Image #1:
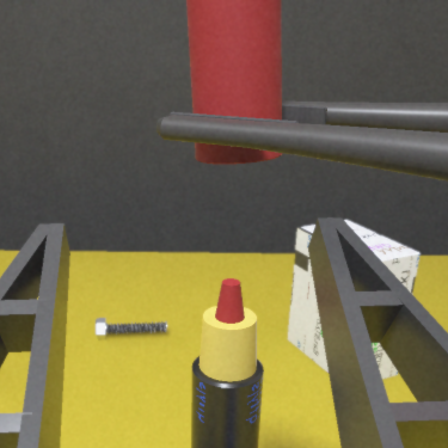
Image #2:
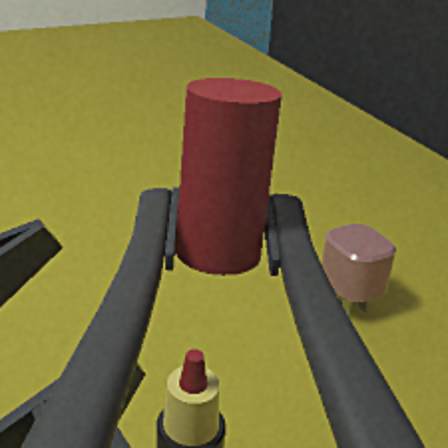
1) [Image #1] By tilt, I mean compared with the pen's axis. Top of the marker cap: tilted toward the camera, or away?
Away
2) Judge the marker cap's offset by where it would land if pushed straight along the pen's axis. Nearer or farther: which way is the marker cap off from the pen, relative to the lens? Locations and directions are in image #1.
Farther
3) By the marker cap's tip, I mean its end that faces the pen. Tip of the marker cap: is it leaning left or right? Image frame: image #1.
Right.
